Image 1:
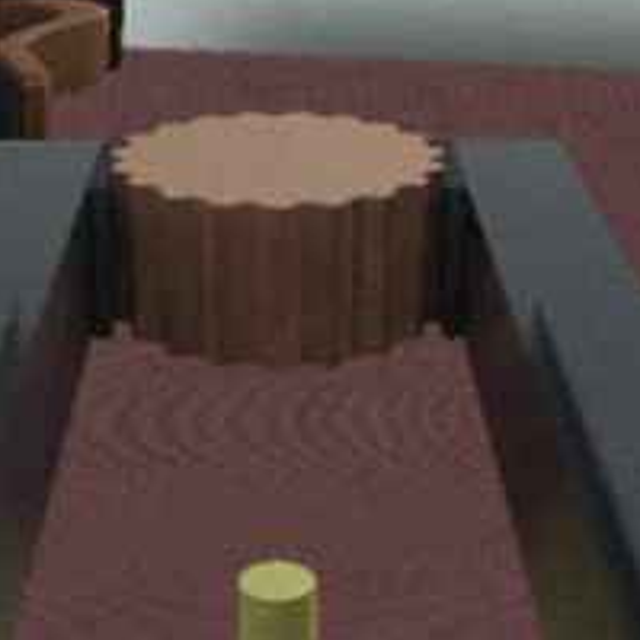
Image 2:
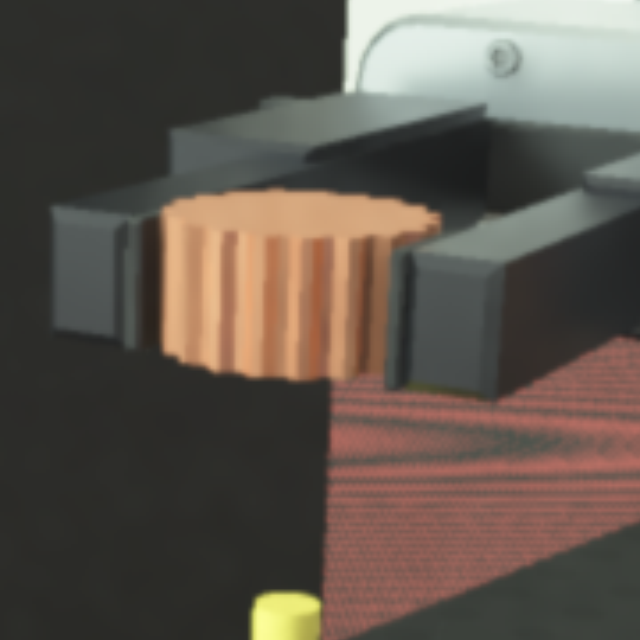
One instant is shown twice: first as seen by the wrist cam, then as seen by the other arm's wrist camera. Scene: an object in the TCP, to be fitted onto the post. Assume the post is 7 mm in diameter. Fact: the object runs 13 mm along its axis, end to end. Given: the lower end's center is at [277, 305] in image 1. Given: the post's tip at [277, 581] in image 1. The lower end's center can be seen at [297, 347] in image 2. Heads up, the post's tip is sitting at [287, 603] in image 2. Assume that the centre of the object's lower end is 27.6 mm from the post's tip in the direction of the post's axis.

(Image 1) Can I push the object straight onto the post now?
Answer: Yes. It's lined up and straight, so slide it straight on.
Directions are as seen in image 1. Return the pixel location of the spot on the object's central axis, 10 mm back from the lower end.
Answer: [277, 195]
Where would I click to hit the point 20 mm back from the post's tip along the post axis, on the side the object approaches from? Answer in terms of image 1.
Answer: [277, 385]
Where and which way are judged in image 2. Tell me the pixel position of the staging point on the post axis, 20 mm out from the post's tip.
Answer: [294, 420]
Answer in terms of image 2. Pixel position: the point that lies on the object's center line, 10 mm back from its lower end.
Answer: [300, 248]
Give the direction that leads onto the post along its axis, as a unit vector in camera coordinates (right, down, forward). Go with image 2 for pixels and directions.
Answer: [-0.03, 0.92, 0.40]
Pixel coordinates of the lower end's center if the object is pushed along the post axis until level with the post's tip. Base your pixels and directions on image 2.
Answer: [287, 603]
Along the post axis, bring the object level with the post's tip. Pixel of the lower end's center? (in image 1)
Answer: [277, 581]
